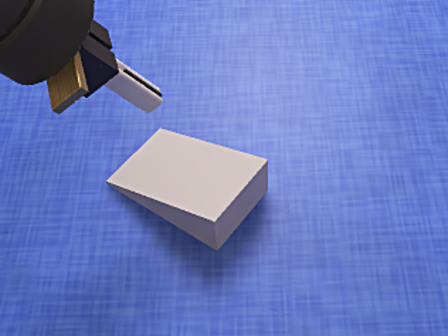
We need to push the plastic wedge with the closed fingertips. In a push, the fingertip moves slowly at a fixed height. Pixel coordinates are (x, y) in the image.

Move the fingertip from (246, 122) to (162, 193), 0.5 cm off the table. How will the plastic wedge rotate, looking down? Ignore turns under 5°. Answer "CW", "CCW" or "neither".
CCW
